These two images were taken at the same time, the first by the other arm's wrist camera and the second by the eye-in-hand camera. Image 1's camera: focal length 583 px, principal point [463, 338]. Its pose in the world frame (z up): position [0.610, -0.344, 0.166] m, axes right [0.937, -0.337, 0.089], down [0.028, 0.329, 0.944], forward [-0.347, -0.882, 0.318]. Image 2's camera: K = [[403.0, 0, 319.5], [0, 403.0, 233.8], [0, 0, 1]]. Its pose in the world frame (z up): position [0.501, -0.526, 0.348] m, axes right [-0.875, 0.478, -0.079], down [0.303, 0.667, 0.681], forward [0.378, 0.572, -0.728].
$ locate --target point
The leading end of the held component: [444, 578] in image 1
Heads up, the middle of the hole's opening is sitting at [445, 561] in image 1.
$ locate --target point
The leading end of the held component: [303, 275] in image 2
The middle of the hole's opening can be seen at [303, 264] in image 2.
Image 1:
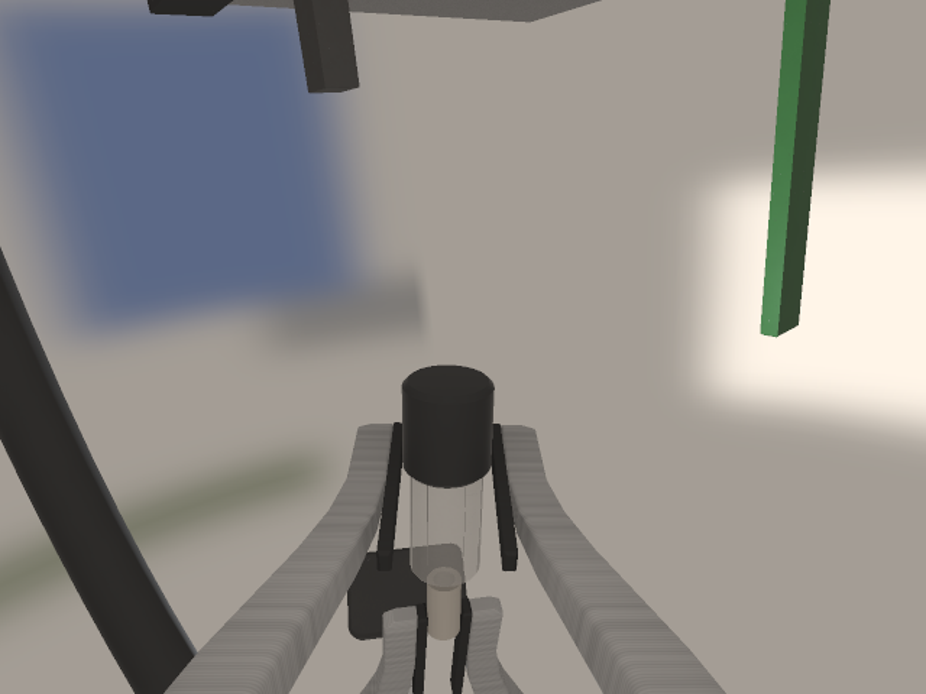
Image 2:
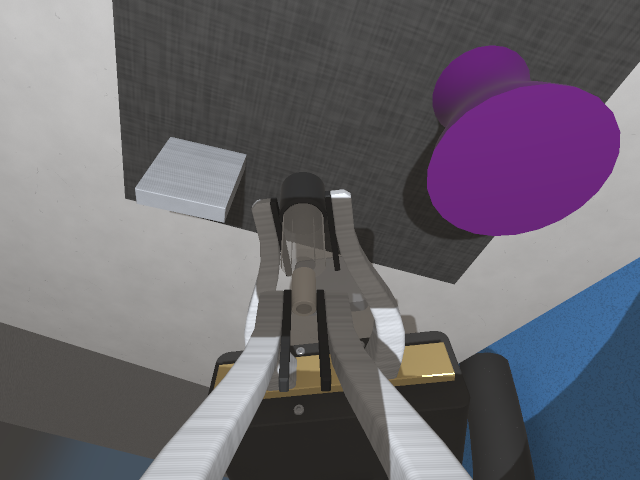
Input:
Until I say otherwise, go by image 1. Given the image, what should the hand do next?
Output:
It's lined up and straight, so guide it straight in.
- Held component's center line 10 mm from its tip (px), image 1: [443, 613]
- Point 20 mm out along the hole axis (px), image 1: [444, 631]
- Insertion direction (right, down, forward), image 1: [0.02, -0.95, -0.32]
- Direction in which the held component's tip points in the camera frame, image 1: [0.03, -0.95, -0.32]
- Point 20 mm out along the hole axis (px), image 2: [303, 312]
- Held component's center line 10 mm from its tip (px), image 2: [304, 298]
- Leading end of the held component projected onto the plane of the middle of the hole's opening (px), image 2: [303, 264]
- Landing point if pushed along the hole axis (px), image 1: [444, 562]
